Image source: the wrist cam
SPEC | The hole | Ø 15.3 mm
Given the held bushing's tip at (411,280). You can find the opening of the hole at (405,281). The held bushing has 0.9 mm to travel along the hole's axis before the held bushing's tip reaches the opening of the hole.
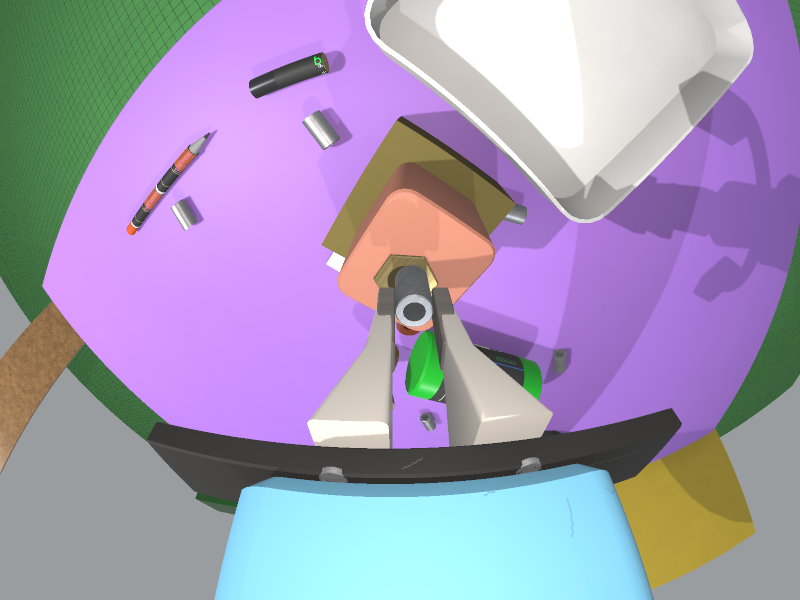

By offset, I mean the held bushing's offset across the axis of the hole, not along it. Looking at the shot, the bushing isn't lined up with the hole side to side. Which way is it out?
Right
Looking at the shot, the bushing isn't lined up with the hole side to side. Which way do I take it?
Left
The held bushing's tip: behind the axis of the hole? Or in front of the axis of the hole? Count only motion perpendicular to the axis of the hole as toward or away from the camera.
in front
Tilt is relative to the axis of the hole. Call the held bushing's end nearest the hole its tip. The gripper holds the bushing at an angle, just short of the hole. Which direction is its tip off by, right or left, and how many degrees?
Left, 4 degrees
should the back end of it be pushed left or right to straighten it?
left
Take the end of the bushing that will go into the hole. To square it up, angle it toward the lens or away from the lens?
Toward the lens
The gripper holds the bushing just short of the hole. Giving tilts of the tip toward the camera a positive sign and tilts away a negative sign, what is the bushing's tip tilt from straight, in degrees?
-5°
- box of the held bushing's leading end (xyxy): [395, 265, 427, 294]
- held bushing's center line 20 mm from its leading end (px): (413,306)
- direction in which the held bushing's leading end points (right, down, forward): [-0.01, -0.52, 0.85]
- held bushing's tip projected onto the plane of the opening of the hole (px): (411,278)
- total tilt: 6 degrees
